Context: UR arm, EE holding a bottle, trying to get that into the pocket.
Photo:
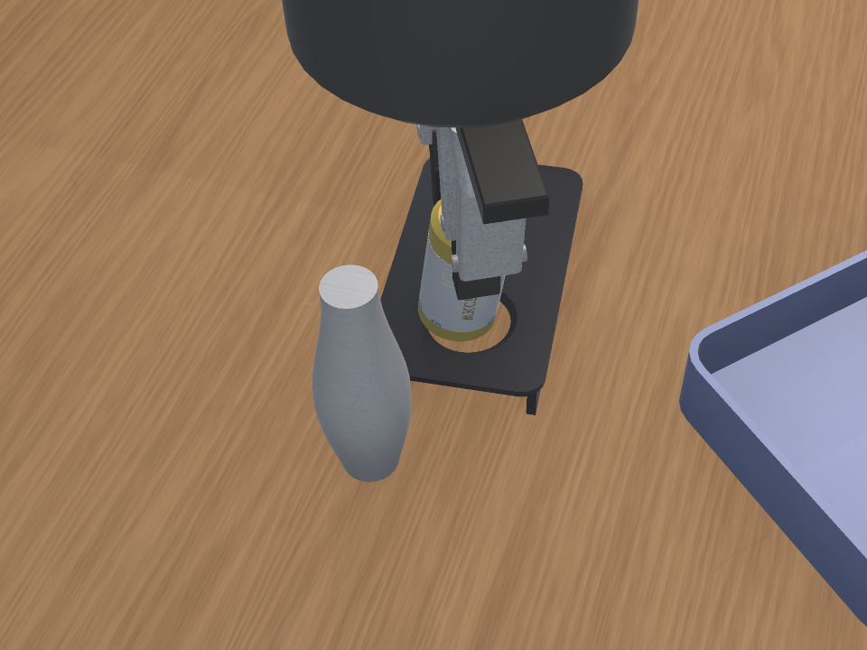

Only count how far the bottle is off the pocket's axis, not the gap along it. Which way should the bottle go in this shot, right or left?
It should go right.
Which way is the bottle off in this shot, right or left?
It's off to the left.
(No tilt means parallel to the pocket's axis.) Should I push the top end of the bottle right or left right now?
Left
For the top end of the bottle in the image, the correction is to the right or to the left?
left
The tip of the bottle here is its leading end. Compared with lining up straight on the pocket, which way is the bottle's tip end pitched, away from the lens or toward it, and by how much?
Away from the lens, 2°
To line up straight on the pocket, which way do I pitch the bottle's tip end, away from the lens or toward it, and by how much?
Toward the lens, 2°
